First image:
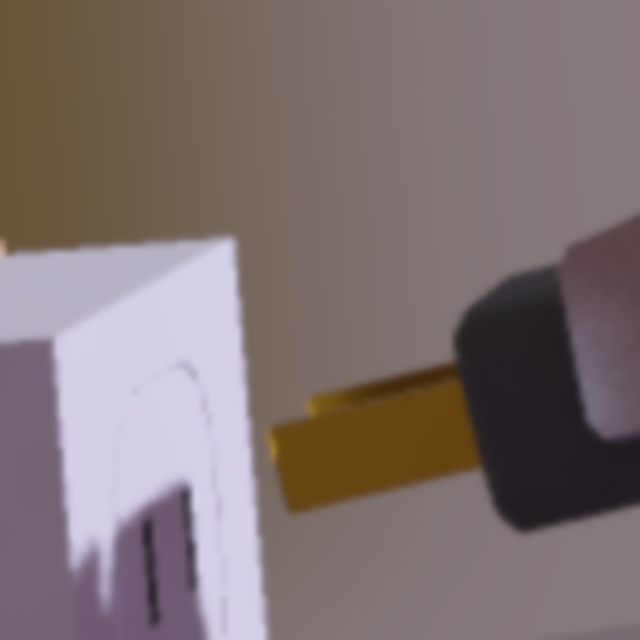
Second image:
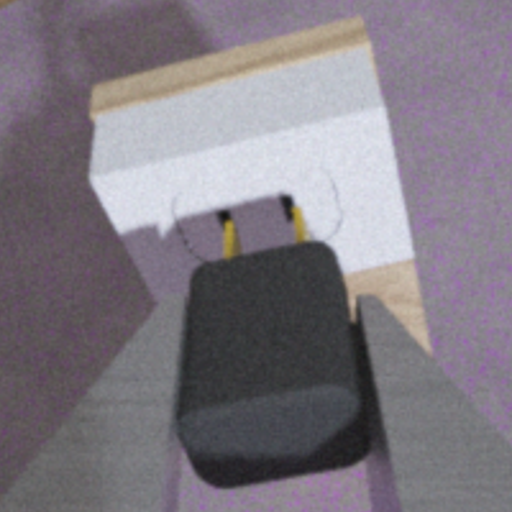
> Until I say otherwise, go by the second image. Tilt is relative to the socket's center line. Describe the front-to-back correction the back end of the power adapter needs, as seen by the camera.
Leaning away from the camera

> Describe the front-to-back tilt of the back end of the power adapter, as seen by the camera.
Leaning toward the camera

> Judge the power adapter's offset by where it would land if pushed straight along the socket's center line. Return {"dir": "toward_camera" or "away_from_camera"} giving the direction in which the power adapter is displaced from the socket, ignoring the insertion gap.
{"dir": "toward_camera"}

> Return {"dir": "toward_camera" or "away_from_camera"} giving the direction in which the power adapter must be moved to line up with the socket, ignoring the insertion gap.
{"dir": "away_from_camera"}

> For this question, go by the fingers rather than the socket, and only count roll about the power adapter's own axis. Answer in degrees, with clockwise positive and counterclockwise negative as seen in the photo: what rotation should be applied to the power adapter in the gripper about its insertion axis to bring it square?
+16°

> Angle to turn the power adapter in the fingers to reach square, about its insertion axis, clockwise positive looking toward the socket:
+16°

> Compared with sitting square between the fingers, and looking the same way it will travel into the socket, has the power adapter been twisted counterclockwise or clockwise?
counterclockwise

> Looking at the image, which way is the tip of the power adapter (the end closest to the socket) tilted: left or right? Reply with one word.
right

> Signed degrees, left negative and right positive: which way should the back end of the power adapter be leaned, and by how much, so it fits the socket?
+3°

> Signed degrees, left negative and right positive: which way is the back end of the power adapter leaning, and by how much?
-3°

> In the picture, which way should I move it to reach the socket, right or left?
left

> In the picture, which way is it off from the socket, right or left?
right

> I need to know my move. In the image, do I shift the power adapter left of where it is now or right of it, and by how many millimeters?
Left of it, 1 mm
